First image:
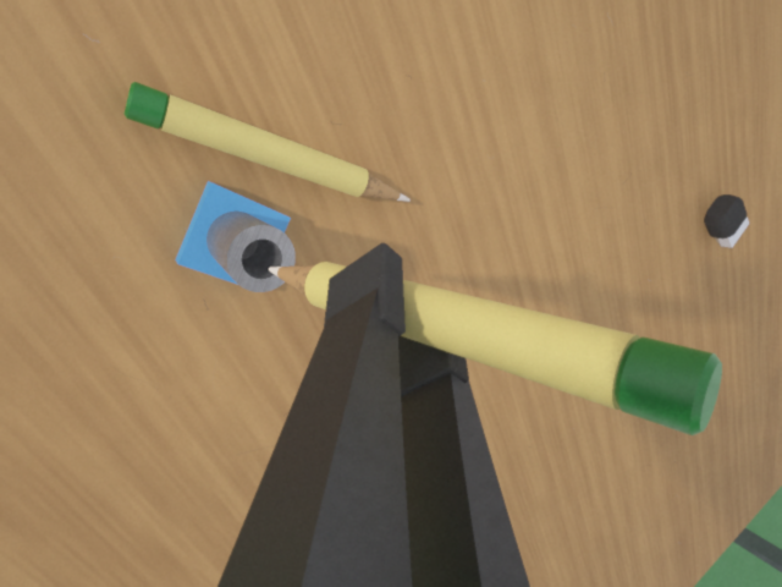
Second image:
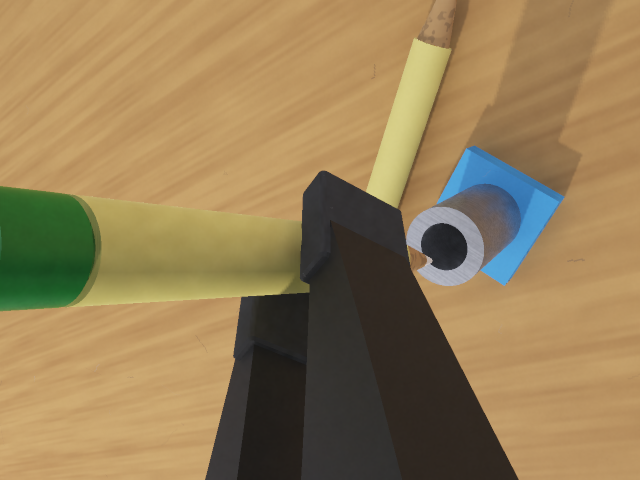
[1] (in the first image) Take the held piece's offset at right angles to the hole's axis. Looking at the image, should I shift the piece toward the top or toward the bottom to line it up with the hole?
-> Shift it toward the top of the image.
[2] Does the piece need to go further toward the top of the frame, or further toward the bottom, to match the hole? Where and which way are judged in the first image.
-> Further toward the top
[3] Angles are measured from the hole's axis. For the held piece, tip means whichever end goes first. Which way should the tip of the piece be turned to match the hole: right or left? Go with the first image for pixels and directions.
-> Right
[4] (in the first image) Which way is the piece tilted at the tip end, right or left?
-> Left
